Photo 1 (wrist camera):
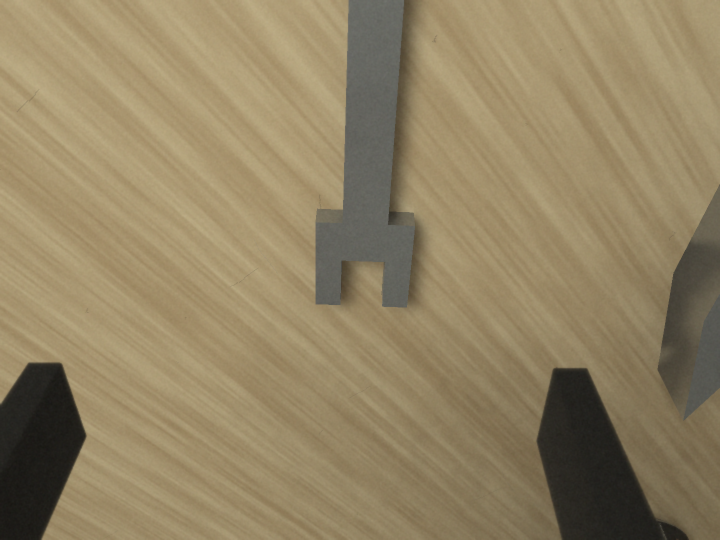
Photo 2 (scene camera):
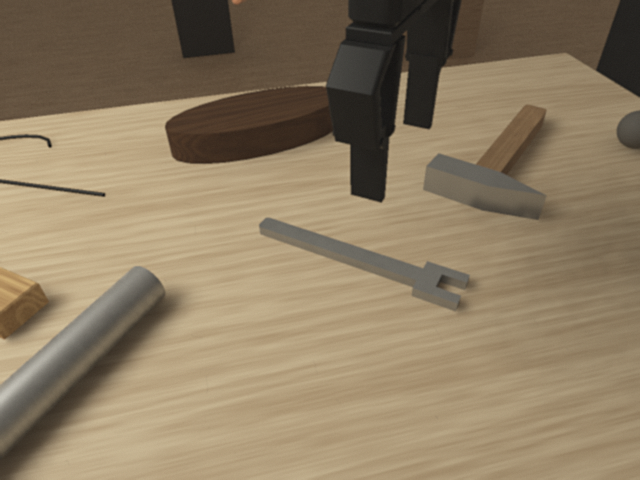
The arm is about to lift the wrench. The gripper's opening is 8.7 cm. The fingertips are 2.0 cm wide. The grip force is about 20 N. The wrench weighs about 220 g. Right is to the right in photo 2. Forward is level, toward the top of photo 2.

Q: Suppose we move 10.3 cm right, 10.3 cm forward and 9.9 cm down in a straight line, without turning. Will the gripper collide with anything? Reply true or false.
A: true
